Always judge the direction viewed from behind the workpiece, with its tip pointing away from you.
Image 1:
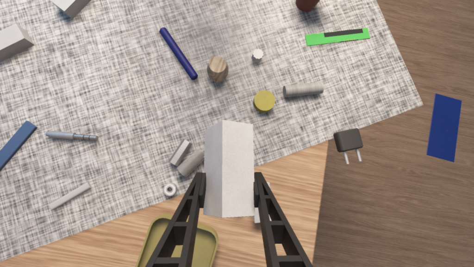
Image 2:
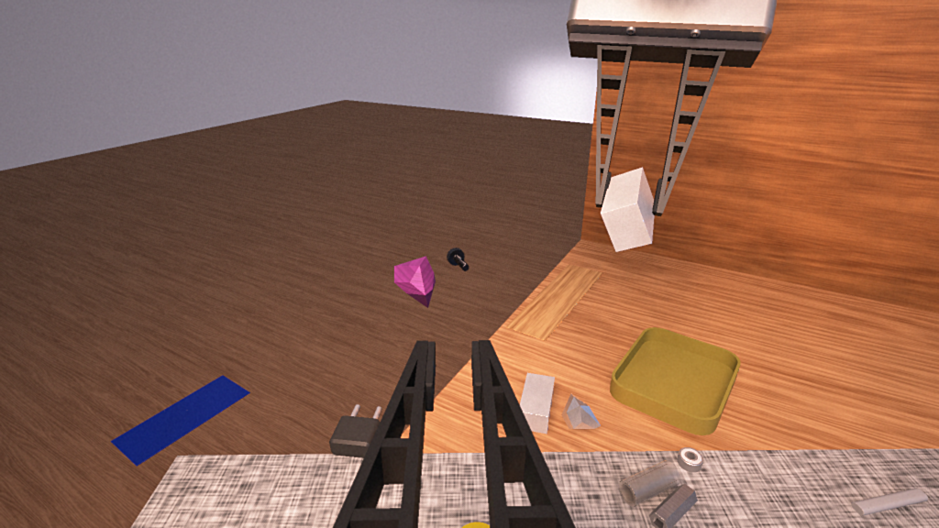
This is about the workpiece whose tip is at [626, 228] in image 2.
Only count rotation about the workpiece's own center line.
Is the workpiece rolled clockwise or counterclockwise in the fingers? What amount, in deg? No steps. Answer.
27.6 degrees clockwise

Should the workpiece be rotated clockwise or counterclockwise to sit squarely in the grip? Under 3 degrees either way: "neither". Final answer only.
counterclockwise
